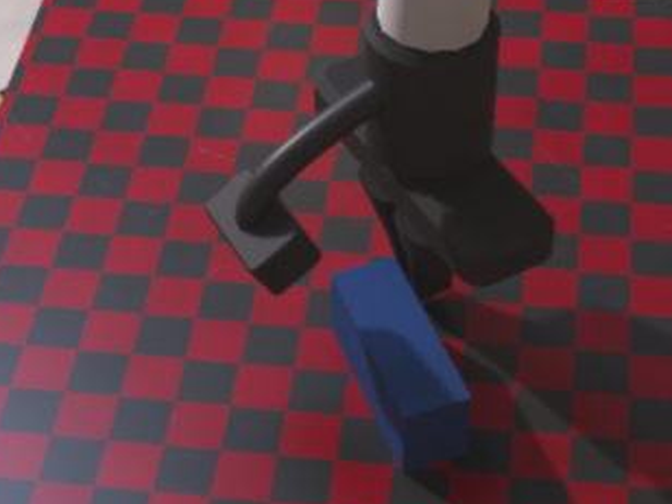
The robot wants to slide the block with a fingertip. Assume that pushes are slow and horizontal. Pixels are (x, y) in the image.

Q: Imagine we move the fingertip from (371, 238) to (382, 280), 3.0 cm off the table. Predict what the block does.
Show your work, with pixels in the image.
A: In the image, it goes mostly down.
The center of mass is at (398, 362). Projected to the push's height, it's at (398, 344).
The push's line passes through the center of mass.
Pushing down, through the center of mass, slides it with almost no turn.
Answer: It slides along with almost no turn.
